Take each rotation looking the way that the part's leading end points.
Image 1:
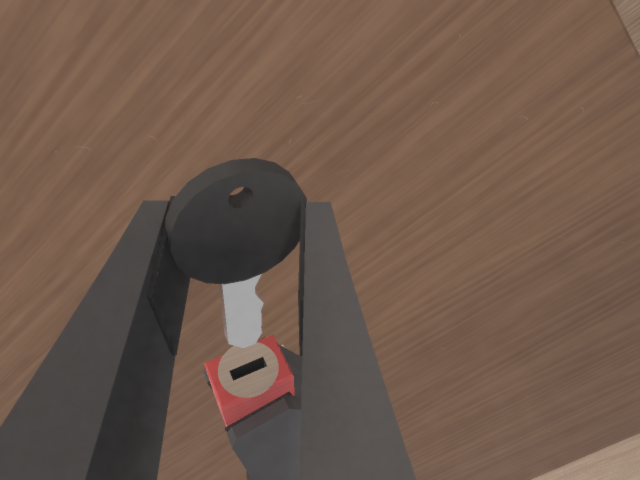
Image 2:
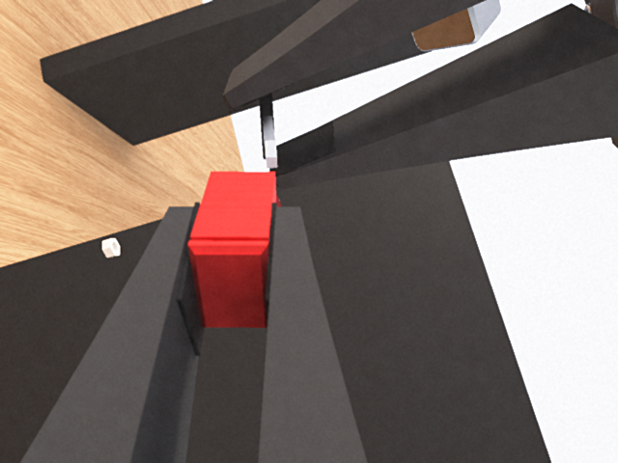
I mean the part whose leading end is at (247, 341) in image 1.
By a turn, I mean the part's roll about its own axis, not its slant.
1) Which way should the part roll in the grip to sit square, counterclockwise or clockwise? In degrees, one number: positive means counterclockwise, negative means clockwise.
-25
